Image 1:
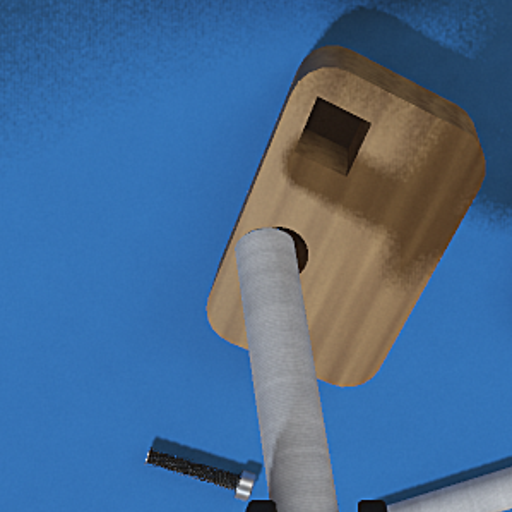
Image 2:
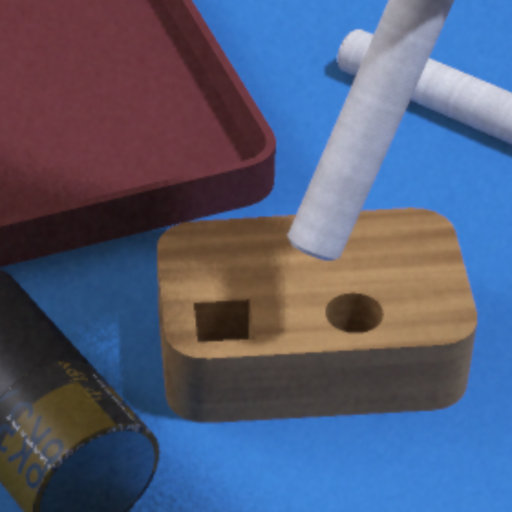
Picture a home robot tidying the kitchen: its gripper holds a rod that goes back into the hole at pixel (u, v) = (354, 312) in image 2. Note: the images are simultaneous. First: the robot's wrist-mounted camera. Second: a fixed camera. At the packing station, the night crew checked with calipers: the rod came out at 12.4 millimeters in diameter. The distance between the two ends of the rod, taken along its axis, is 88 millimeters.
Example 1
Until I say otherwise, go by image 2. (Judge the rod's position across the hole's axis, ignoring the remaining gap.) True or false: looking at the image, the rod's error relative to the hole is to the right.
False
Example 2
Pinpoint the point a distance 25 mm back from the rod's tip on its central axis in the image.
x=358, y=144
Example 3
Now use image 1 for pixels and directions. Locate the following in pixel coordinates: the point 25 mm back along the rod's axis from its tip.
x=279, y=347
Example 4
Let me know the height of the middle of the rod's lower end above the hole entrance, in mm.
26.3
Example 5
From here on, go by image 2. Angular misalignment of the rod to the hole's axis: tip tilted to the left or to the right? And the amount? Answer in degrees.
19.0 deg left
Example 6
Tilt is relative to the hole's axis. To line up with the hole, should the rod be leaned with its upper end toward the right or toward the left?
Its upper end should be leaned toward the left.
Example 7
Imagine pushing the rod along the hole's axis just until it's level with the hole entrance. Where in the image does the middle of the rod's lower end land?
x=306, y=335
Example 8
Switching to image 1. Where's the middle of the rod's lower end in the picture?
x=264, y=243
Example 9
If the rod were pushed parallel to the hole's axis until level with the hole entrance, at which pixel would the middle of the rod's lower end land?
x=274, y=198
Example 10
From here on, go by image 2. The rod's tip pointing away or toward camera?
toward
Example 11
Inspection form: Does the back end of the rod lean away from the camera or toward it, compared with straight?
The back end leans 27.7° away from the camera.
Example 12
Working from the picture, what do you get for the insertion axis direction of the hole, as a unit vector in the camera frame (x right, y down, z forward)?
[0.07, 0.68, 0.73]
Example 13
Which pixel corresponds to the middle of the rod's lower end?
x=312, y=250
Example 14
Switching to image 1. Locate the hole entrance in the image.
x=280, y=253
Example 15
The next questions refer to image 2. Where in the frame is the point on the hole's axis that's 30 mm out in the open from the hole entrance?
x=363, y=214
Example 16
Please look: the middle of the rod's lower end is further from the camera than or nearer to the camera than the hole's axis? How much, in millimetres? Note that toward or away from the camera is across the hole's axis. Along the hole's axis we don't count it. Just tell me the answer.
8.5 mm nearer
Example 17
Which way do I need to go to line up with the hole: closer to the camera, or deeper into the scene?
Deeper into the scene.
